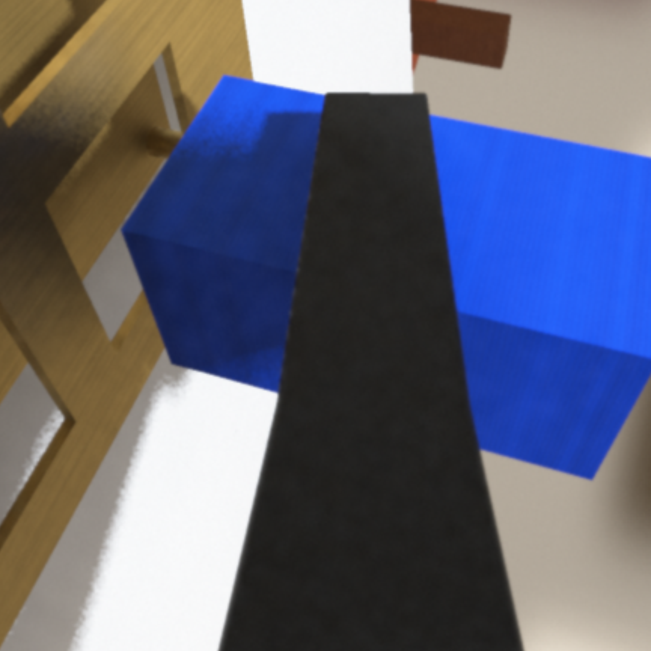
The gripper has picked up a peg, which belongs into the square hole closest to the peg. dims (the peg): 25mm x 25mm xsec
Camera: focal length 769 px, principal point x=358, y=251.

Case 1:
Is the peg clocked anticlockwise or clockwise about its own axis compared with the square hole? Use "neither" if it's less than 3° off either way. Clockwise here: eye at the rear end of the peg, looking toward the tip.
neither

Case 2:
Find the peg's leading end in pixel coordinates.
x=197, y=222

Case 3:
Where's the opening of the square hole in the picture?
x=142, y=201

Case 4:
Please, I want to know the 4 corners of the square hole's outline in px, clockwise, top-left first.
x=169, y=41, x=207, y=200, x=116, y=353, x=44, y=203

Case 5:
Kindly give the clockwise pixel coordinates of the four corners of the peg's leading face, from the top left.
x=223, y=74, x=249, y=218, x=171, y=364, x=120, y=229

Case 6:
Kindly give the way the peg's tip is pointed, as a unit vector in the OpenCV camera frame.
[-0.96, -0.22, 0.19]

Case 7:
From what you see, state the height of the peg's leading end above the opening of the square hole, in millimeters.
8 mm

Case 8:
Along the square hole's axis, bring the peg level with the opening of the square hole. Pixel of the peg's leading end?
x=139, y=209
